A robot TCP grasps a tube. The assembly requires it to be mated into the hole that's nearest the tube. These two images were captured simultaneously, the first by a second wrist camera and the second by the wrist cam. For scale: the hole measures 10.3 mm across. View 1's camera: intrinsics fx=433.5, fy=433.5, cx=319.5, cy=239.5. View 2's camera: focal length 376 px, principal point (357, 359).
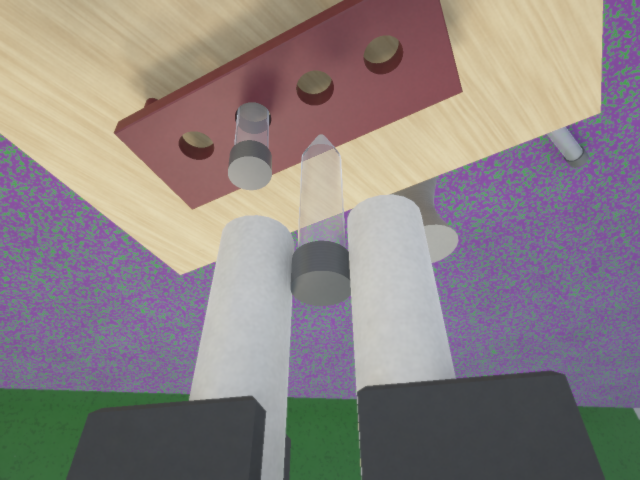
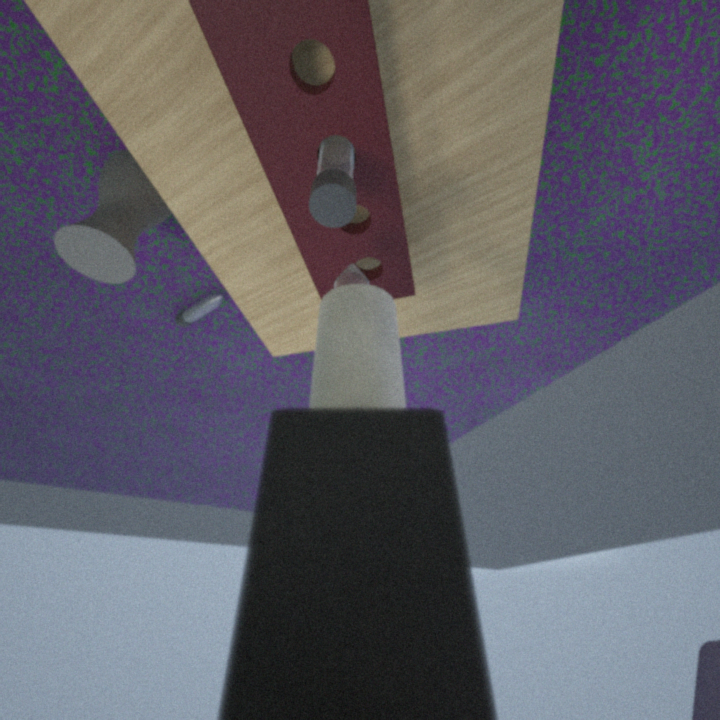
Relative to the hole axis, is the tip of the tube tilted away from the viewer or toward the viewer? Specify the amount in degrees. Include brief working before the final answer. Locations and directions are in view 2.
If it were straight, the tube would be seen about 39° from end-on
It's seen about 35° from end-on
Its back end leans 39 - 35 = 4° toward the viewer, so its tip points away from the viewer
Answer: 4° away

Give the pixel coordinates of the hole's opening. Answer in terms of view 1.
(315, 88)

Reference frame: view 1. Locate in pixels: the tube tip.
(321, 138)

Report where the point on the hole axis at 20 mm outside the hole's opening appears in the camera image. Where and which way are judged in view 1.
(320, 131)

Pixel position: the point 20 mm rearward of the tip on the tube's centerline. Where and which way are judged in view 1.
(321, 196)

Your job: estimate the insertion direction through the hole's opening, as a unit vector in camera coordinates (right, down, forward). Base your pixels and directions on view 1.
[-0.07, -0.75, 0.66]

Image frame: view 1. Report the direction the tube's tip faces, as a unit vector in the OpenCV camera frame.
[0.00, -0.76, 0.65]

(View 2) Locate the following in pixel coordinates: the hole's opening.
(354, 220)

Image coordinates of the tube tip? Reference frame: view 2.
(352, 267)

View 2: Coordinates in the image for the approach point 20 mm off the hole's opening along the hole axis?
(353, 262)

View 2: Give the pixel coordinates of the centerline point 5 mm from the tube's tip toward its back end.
(352, 278)

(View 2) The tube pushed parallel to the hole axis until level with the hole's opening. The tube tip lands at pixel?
(353, 220)

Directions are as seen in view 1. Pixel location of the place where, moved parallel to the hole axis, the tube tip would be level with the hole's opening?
(315, 90)
